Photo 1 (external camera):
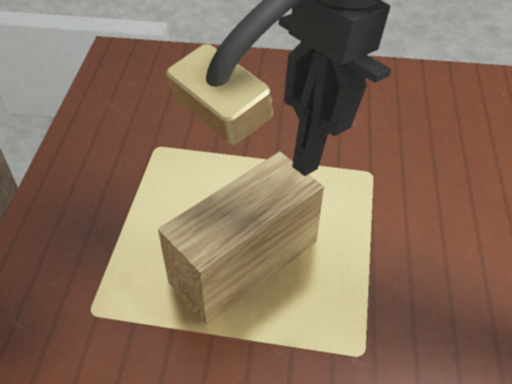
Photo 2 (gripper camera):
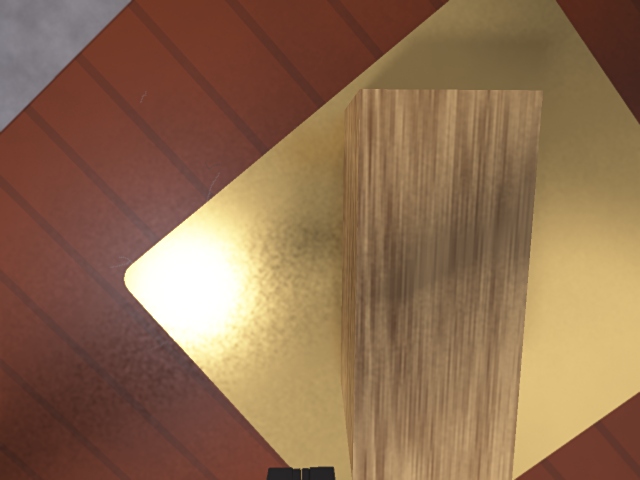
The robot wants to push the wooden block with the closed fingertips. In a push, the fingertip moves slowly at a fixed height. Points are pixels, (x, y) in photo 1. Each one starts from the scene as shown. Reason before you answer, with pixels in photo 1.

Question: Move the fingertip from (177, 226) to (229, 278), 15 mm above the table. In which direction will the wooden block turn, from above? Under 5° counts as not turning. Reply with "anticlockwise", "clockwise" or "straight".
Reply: Center of mass: (244, 236)
Looking along the push, its line passes 30 mm right of the center of mass.
Pushing on the right turns it counterclockwise.
Answer: anticlockwise

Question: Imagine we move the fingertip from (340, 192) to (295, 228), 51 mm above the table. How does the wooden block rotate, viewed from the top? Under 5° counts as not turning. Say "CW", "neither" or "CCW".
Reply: Center of mass: (244, 236)
Looking along the push, its line passes 32 mm left of the center of mass.
Pushing on the left turns it clockwise.
Answer: CW

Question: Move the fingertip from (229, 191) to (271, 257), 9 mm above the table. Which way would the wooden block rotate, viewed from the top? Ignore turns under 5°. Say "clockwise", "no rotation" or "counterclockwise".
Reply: Center of mass: (244, 236)
Looking along the push, its line passes 24 mm left of the center of mass.
Pushing on the left turns it clockwise.
Answer: clockwise
